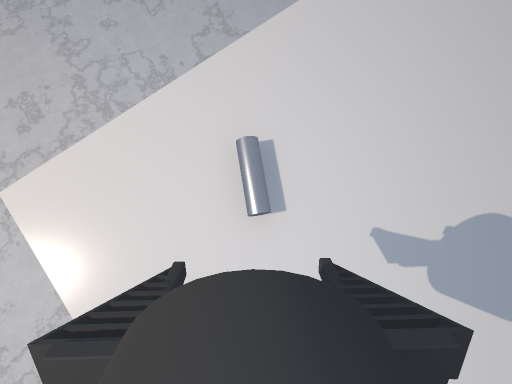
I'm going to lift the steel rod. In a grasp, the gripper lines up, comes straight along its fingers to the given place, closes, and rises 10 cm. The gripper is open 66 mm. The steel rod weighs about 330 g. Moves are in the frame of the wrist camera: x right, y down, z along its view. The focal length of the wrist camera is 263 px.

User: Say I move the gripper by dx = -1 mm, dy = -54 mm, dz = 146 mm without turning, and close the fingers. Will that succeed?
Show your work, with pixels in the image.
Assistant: Open fingertips: (221, 176) and (284, 175)
Their height above the table: 23 mm
Way in: clear.
The fingers overlap it by 4 mm from their tips.
They meet a corner or a slope.
That's too steep for friction to hold.
Answer: No
